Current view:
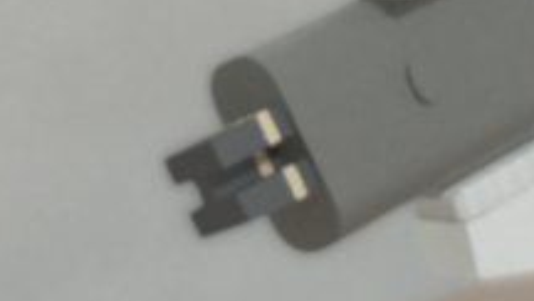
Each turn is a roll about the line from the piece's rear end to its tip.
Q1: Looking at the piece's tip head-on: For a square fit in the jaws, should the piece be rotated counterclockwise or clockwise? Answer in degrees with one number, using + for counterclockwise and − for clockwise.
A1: -16.8
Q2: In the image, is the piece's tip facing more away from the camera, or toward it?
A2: Toward
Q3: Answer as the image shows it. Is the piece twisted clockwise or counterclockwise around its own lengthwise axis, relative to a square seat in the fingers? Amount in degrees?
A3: Counterclockwise, 16.8°
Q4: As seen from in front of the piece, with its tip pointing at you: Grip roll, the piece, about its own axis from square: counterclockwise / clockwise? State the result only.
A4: Counterclockwise
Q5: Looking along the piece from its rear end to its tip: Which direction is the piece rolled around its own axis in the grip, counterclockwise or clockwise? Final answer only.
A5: Clockwise
